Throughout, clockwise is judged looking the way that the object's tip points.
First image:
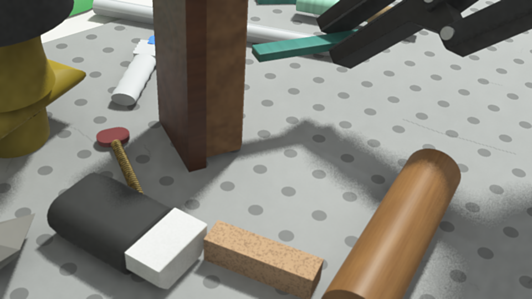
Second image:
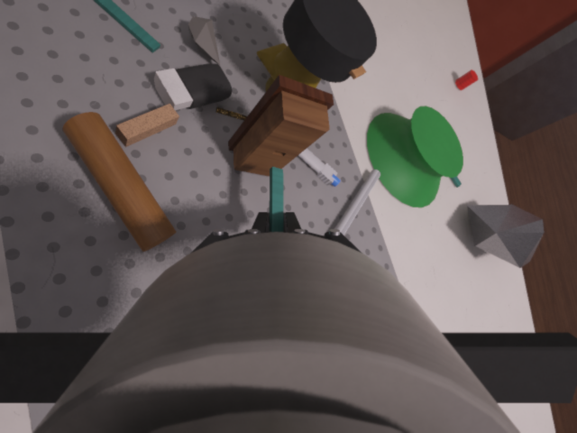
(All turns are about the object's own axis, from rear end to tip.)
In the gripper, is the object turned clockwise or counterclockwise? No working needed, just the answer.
Clockwise
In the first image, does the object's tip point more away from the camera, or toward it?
Toward
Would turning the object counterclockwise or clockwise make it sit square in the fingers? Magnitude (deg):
Counterclockwise, 31°
